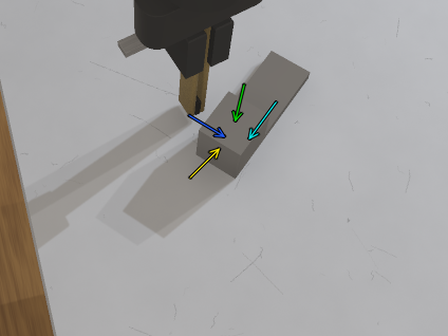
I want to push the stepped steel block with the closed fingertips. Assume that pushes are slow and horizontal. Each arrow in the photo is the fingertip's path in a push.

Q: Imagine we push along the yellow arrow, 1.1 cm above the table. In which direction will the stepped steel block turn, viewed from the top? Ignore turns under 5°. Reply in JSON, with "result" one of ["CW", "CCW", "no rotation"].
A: {"result": "no rotation"}
